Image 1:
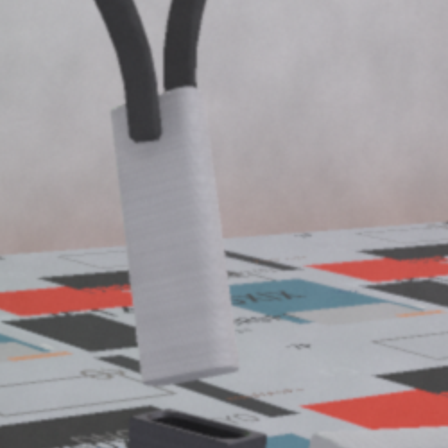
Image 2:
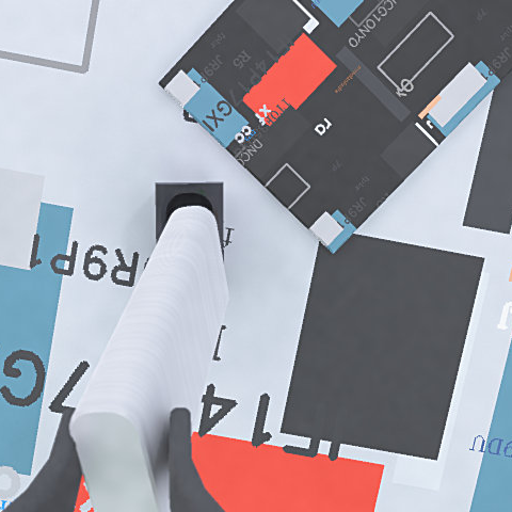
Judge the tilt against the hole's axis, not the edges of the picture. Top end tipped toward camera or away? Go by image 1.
away

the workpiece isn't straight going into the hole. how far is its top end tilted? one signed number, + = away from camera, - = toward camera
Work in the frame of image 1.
+21°

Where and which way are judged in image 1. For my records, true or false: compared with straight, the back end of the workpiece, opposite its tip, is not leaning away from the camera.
False

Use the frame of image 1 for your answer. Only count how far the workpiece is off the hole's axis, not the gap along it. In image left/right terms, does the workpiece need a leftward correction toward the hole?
No

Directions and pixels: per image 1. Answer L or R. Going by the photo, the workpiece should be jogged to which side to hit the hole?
R

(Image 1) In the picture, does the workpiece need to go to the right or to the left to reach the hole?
It needs to go to the right.

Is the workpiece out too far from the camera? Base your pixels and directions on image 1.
No

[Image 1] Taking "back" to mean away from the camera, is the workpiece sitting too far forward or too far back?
too far forward

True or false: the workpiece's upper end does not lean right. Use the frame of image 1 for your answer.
true

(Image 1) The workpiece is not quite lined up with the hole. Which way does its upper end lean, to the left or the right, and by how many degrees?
To the left, 11°
